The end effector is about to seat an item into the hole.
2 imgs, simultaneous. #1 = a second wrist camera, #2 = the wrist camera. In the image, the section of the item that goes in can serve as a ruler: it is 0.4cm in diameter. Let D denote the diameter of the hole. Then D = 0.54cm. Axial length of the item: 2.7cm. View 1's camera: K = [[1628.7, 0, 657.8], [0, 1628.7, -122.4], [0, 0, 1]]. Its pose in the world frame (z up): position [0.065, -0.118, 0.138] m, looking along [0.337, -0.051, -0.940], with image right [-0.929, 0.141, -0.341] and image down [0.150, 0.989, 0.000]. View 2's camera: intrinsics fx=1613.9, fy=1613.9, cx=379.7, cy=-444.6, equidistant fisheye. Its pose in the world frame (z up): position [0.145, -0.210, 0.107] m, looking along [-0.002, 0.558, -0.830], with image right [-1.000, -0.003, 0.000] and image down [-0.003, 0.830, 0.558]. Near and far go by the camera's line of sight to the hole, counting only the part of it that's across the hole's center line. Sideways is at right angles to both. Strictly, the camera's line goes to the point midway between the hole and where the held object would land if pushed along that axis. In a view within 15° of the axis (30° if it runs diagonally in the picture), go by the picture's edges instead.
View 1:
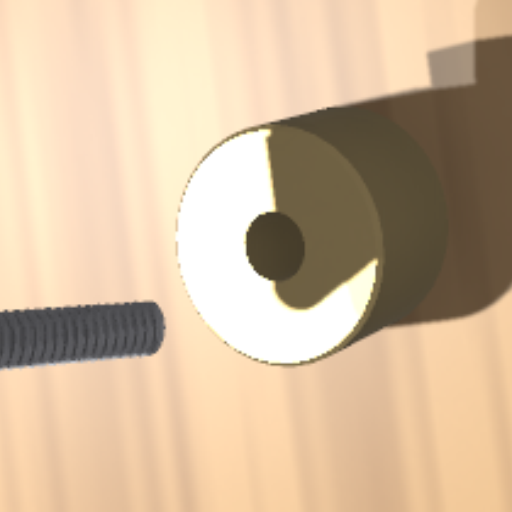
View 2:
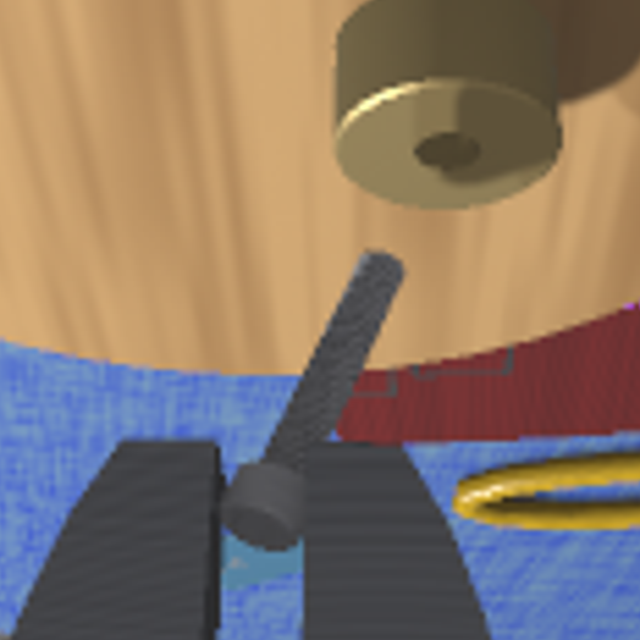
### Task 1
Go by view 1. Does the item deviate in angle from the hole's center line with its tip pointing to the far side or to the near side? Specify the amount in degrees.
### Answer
Near side, 16 deg
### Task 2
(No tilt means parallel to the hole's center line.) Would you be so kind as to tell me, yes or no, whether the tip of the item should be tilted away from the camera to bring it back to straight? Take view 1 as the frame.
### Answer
Yes
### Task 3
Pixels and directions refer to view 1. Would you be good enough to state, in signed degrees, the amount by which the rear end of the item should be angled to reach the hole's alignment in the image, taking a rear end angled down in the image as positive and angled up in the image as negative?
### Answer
+15°
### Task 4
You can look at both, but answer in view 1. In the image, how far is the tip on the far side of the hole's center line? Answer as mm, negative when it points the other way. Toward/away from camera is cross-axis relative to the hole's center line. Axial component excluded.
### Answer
6.1
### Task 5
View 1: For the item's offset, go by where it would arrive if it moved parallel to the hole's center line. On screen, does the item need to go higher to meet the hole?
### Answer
Yes
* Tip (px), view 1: [151, 328]
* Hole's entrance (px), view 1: [274, 246]
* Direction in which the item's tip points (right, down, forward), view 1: [0.64, 0.14, 0.76]
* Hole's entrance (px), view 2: [448, 151]
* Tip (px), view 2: [382, 266]
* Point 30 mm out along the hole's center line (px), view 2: [459, 486]
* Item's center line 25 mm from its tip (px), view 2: [267, 506]
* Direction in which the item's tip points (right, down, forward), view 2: [0.32, -0.36, 0.88]
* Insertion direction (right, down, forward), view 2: [0.00, -0.56, 0.83]
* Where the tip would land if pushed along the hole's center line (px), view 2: [382, 176]
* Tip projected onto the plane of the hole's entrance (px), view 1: [222, 298]
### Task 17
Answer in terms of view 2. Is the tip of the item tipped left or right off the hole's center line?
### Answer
Right
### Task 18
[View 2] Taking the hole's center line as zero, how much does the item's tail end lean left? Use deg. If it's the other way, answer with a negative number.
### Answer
18
